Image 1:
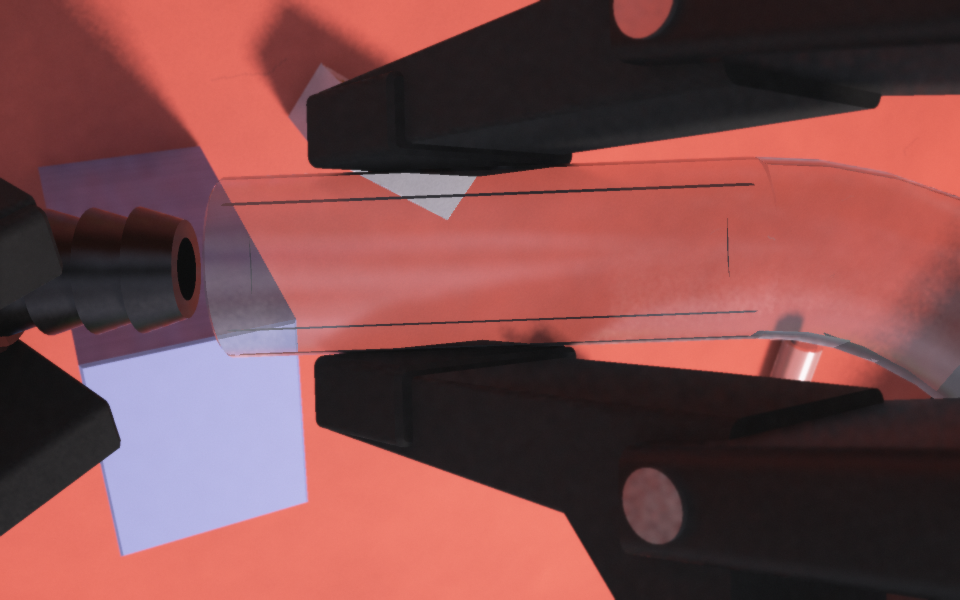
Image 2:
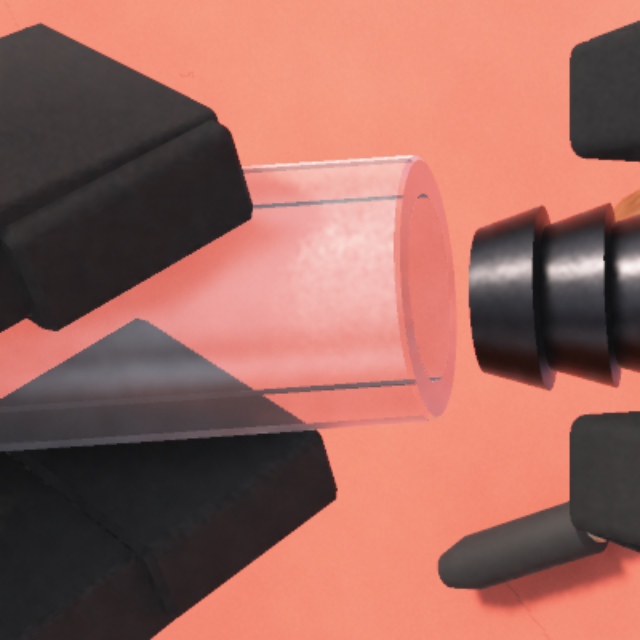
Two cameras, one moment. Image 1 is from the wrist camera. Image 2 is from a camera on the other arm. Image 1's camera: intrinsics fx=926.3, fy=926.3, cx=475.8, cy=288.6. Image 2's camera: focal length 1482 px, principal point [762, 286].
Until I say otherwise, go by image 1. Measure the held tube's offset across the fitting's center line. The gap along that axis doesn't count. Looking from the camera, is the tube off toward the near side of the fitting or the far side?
Far side
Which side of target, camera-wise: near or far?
Far.
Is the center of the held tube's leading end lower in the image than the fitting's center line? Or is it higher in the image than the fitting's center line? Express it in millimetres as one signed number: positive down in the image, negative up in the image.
0
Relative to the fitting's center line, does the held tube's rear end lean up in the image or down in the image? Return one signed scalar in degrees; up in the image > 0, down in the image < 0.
1
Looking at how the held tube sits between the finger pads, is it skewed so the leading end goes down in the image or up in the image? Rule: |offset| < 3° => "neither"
neither
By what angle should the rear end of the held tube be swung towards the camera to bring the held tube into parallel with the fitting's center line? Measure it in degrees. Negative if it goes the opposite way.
-1
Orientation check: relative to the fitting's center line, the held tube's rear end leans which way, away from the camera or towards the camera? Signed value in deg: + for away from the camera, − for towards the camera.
-1
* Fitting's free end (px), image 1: [186, 269]
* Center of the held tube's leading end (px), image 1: [229, 267]
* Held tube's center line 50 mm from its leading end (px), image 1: [733, 248]
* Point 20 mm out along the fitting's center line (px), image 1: [391, 264]
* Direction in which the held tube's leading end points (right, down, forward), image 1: [-1.00, 0.04, 0.01]
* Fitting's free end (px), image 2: [482, 300]
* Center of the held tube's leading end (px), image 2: [430, 288]
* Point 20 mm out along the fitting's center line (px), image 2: [182, 312]
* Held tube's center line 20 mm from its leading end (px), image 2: [133, 308]
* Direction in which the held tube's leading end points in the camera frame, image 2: [1.00, -0.07, 0.01]
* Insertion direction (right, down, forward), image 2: [1.00, -0.04, 0.00]
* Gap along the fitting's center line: 4 mm
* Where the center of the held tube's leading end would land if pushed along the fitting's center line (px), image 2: [485, 285]
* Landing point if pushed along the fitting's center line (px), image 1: [191, 268]
